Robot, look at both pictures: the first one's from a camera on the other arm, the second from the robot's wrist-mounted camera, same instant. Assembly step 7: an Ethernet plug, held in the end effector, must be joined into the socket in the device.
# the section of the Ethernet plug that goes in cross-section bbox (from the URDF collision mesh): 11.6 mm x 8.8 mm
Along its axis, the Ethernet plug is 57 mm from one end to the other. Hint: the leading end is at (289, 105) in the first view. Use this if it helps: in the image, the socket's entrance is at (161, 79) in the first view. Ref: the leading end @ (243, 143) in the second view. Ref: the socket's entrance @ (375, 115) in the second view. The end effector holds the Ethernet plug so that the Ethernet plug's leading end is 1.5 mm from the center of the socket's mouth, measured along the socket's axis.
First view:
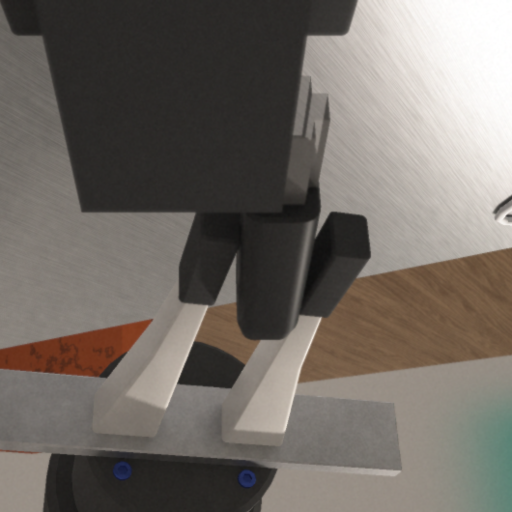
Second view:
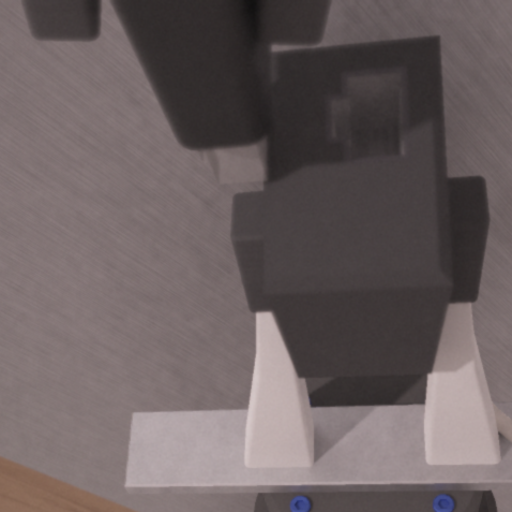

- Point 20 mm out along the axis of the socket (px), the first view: (166, 172)
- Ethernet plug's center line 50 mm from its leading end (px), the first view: (266, 291)
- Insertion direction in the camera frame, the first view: [0.00, -0.46, -0.89]
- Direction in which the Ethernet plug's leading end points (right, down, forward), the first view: [-0.01, -0.46, -0.89]
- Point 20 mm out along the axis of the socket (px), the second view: (374, 26)
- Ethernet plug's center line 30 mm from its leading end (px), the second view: (198, 7)
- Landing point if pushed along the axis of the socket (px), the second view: (244, 148)
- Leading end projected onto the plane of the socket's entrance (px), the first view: (290, 97)
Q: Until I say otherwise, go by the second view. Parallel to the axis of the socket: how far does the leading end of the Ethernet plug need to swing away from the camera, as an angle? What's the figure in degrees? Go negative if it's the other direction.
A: 0
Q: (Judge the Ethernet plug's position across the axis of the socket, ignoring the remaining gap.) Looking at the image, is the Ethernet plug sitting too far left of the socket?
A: Yes
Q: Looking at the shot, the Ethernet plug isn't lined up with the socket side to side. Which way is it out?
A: Left
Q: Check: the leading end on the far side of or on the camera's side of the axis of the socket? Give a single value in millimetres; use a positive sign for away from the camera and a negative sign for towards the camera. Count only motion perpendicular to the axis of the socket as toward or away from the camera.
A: -1.0
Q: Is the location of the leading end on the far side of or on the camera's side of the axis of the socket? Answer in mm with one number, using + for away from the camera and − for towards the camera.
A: -1.0
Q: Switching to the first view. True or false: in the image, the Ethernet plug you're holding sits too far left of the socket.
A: False
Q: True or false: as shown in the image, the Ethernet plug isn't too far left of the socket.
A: True
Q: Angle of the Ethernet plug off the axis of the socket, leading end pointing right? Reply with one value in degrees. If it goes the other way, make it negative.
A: 0
